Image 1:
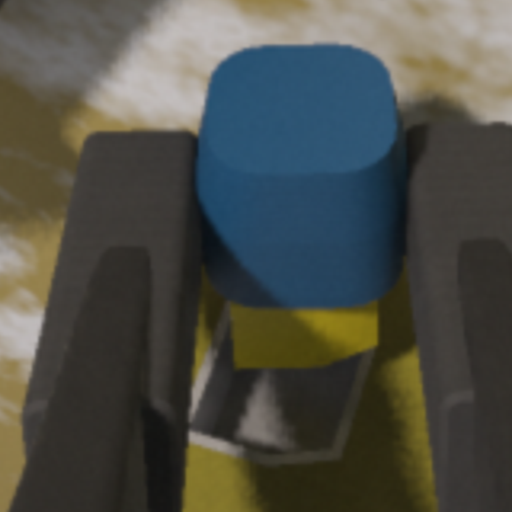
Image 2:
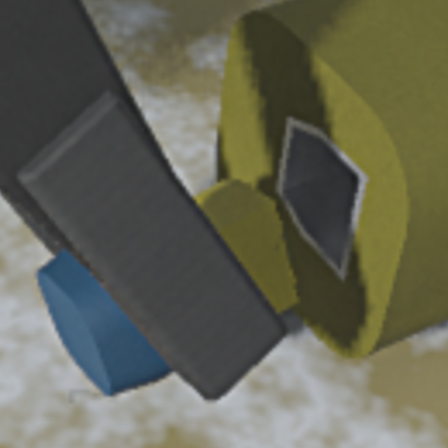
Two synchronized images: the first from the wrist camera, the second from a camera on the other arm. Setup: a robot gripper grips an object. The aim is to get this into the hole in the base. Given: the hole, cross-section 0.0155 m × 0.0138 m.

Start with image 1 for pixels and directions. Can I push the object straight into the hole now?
Not yet. Tilt the object's rear end 2 degrees left and 9 degrees toward the camera, pivoting on its tip. Roll it 19 degrees clockwise, as seen from its rear end. Shift the object 3 mm left and 4 mm toward the camera. Then guide it straight in.
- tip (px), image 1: (305, 301)
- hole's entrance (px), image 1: (281, 377)
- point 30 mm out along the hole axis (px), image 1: (263, 219)
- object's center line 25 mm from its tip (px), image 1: (301, 124)
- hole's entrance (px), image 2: (318, 191)
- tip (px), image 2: (259, 232)
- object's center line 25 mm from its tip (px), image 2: (89, 324)
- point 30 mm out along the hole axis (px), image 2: (108, 272)
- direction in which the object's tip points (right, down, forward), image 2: [0.85, -0.47, 0.24]
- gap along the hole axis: 7 mm
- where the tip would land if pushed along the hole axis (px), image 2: (307, 214)
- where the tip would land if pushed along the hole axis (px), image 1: (308, 337)

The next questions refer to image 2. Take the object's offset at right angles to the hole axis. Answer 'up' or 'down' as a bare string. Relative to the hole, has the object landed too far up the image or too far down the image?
down
